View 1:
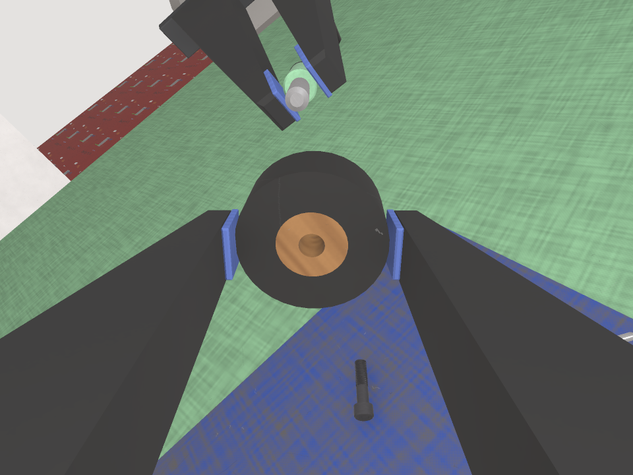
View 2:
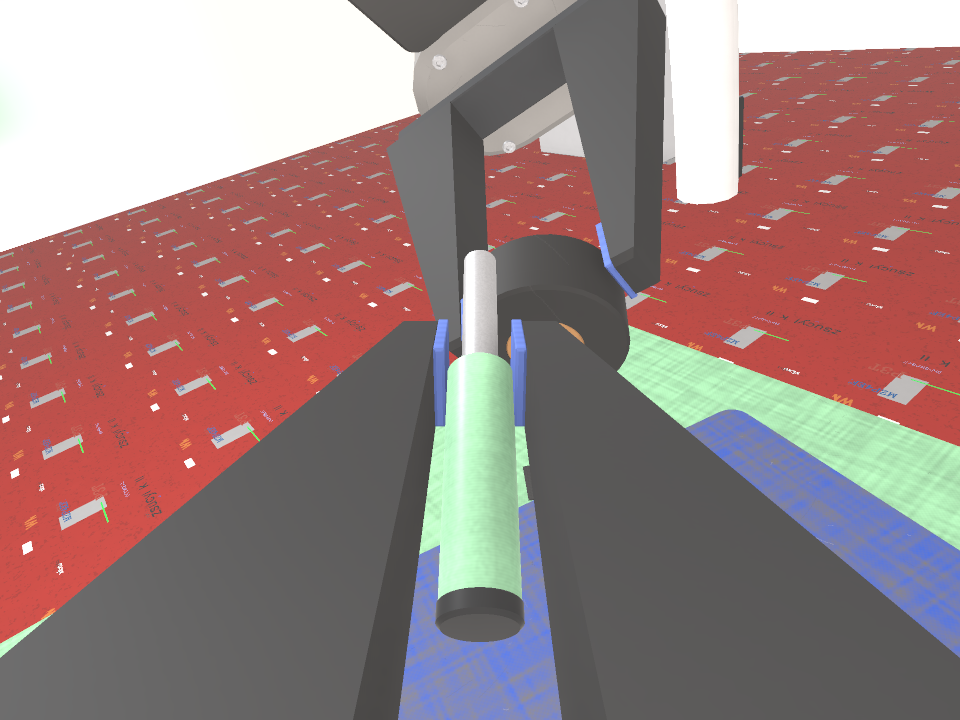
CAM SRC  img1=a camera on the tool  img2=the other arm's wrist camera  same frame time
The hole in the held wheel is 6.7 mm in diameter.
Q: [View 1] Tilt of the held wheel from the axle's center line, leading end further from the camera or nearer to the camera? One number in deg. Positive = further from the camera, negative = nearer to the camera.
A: -2.4
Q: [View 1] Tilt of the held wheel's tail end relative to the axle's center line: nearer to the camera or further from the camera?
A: further
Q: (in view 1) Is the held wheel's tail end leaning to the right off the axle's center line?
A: no
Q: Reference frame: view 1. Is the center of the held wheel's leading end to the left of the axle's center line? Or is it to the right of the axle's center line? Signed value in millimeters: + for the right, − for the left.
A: +6.6
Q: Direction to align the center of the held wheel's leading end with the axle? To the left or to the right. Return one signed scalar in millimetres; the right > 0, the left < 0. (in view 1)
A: -6.6
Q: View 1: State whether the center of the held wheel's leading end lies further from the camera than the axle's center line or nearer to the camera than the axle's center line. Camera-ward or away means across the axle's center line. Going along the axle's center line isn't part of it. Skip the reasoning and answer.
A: further
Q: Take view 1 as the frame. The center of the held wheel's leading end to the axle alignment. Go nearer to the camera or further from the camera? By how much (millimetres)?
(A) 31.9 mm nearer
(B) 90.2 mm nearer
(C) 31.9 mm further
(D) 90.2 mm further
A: A
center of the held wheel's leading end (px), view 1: (314, 216)
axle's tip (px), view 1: (296, 100)
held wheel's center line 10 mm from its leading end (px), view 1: (313, 231)
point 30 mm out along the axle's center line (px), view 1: (291, 120)
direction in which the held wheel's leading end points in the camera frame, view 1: [0.04, -0.46, 0.89]
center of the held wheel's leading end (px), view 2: (545, 348)
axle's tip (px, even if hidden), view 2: (480, 257)
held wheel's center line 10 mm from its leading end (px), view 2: (545, 318)
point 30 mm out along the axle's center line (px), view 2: (480, 173)
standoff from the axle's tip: 1.4 mm
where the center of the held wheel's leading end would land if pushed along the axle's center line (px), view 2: (545, 353)
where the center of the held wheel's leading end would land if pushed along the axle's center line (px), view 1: (314, 214)
